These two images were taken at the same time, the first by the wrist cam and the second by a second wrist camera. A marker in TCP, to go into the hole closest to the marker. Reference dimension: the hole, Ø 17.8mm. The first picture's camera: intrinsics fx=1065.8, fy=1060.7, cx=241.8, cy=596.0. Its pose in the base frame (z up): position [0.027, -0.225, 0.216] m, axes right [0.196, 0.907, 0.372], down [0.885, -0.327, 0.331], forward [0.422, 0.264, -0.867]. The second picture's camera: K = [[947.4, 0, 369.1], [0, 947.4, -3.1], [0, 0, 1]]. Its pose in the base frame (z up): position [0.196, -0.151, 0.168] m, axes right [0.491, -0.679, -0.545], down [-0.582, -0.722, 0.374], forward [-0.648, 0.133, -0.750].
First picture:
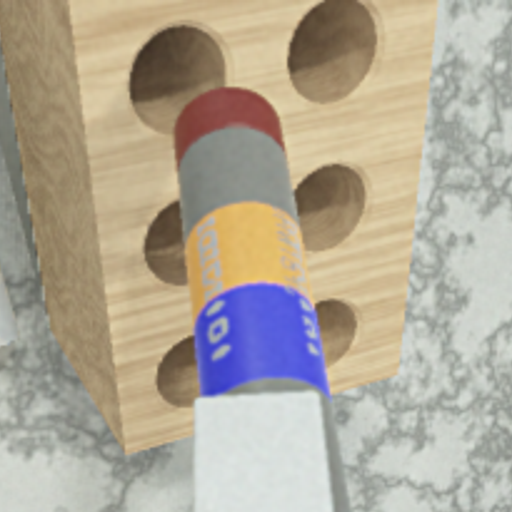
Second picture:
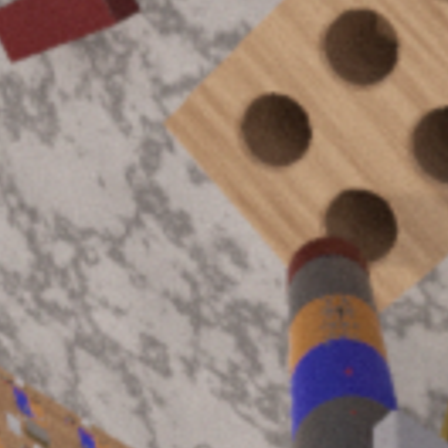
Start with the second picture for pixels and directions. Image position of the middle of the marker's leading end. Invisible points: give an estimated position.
(327, 272)
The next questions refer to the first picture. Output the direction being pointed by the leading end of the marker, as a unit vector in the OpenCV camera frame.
[-0.10, -0.87, 0.48]
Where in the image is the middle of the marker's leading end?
(226, 131)
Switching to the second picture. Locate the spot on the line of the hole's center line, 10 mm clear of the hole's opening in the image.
(345, 243)
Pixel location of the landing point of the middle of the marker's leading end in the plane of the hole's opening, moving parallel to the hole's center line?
(360, 234)
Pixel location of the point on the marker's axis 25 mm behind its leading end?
(335, 335)
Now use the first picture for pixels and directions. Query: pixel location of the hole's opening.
(181, 84)
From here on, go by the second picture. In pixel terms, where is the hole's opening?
(359, 227)
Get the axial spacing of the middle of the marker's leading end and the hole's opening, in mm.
22.3
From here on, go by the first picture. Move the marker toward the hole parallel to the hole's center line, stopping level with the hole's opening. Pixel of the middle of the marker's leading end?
(172, 80)
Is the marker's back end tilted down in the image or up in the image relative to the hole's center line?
Down
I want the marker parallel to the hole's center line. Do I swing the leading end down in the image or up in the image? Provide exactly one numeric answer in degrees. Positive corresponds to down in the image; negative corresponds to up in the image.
14
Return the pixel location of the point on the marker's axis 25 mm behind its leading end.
(243, 245)
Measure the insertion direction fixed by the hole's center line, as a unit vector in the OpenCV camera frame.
[-0.41, -0.66, 0.63]
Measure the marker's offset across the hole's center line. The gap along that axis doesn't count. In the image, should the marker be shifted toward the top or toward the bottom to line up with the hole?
Toward the bottom
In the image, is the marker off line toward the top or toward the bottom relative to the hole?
Toward the top
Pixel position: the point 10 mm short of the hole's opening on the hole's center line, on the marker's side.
(204, 106)
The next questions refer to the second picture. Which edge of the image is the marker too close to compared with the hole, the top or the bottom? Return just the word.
bottom
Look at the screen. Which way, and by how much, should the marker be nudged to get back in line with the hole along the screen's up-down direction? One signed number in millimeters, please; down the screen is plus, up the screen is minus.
-1.6 mm
